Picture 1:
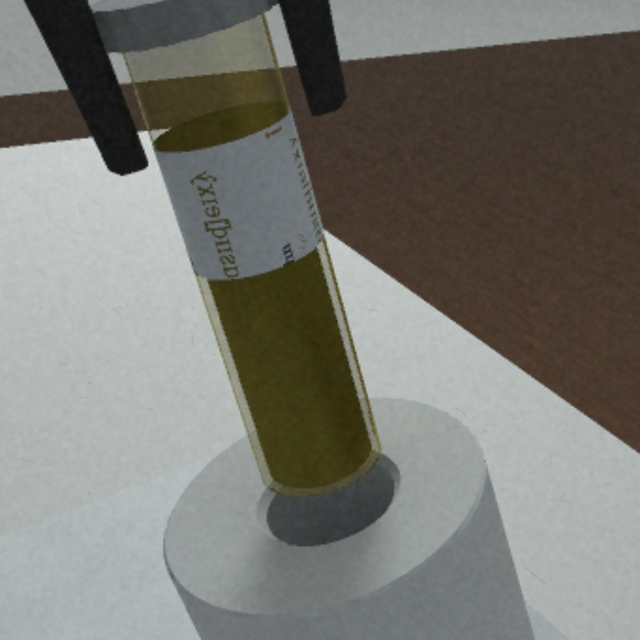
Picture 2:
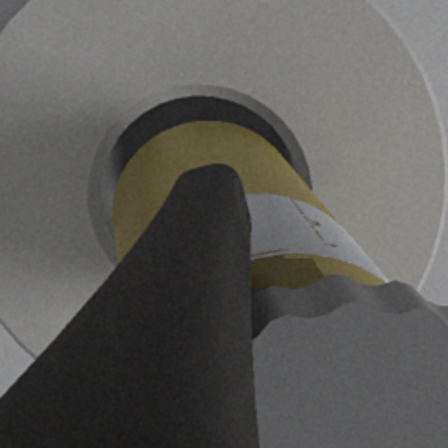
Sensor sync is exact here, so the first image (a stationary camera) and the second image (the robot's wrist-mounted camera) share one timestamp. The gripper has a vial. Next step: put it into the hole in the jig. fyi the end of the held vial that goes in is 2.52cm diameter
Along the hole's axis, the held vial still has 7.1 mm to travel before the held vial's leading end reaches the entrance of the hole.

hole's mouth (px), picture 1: [327, 495]
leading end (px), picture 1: [322, 465]
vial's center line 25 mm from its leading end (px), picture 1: [290, 357]
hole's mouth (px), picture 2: [200, 196]
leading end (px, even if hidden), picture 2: [206, 212]
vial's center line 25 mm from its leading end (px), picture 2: [228, 259]
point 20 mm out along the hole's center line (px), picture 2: [198, 225]
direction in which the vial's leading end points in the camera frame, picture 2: [-0.18, -0.23, 0.96]
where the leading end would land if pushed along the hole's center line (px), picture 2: [206, 202]
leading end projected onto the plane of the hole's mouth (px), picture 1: [332, 491]

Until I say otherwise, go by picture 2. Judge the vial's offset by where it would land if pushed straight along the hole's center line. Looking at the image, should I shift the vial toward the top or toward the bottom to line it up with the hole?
Shift it toward the top of the image.

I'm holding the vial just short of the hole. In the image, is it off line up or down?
down

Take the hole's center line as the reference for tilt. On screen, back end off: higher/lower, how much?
Lower, 2°

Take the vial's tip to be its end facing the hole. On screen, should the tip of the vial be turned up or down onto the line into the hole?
down

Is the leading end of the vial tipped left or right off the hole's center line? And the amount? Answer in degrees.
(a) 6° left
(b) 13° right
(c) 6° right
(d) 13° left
a

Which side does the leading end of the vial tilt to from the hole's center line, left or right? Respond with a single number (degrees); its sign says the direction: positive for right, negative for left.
-6

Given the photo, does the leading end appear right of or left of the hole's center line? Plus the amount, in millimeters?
0.9 mm right

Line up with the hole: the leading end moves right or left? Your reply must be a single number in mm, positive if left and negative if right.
0.9
